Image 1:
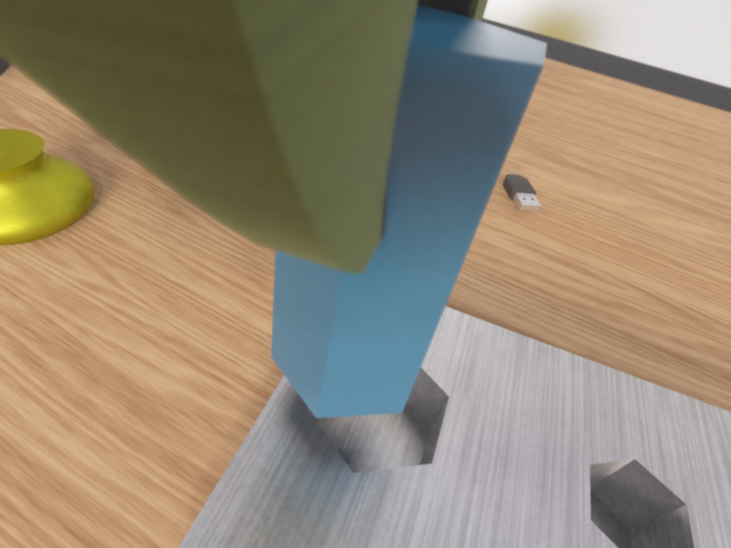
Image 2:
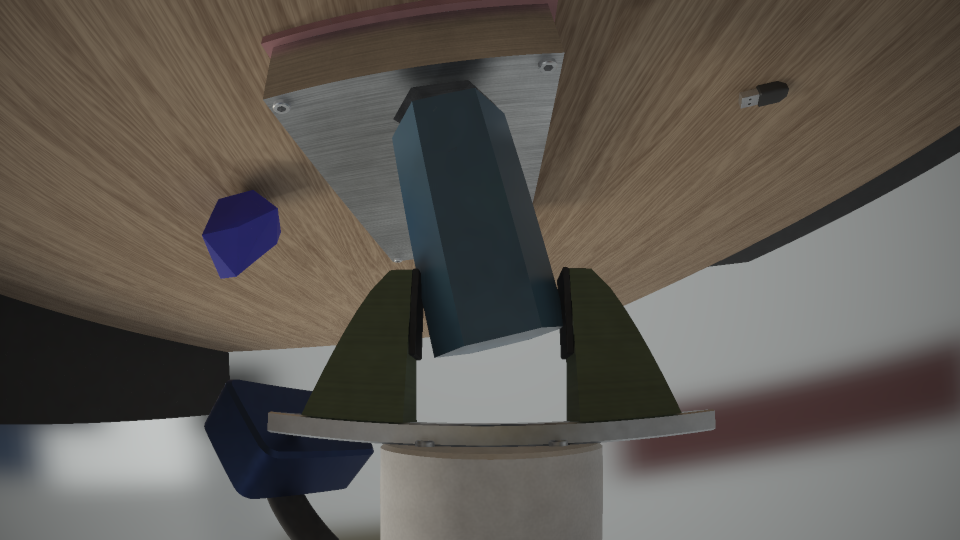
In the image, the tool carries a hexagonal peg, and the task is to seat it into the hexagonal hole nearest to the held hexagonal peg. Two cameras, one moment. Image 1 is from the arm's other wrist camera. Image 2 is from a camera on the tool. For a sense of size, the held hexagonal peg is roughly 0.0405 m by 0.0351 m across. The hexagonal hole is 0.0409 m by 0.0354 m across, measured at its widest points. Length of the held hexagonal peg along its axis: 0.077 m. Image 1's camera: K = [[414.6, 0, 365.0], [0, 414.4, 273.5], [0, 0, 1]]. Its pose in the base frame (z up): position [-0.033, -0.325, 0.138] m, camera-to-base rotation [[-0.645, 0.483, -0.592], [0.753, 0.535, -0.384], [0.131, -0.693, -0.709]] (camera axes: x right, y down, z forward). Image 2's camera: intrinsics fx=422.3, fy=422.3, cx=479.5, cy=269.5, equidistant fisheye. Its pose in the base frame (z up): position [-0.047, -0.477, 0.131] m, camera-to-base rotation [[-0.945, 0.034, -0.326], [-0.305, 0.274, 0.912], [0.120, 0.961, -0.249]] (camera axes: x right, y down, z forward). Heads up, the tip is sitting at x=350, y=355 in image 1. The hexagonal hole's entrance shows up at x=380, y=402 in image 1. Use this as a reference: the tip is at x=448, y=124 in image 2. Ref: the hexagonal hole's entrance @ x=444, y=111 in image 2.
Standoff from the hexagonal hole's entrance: 1.44 cm
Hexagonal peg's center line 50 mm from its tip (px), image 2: x=480, y=257
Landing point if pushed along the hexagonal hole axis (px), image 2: x=444, y=93
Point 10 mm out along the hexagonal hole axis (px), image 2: x=446, y=132
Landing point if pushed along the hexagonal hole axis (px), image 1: x=344, y=382
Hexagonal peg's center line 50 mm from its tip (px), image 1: x=388, y=184
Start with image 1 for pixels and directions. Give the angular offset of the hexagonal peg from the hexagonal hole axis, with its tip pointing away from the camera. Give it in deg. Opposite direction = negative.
-6
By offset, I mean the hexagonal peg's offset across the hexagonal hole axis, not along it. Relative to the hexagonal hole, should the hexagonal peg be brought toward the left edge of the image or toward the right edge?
It should be brought toward the right edge.
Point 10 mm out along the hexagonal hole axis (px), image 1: x=386, y=384
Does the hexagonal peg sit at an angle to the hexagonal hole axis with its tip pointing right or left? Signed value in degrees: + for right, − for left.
-1
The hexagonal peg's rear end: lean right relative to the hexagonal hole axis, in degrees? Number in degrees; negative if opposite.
+1
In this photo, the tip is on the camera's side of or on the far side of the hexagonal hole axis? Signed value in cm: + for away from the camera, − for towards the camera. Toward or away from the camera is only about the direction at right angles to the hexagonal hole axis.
+0.30
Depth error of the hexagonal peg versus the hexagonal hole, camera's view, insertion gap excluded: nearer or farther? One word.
farther
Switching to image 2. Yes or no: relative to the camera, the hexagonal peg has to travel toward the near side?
No
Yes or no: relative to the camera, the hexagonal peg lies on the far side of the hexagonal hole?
No
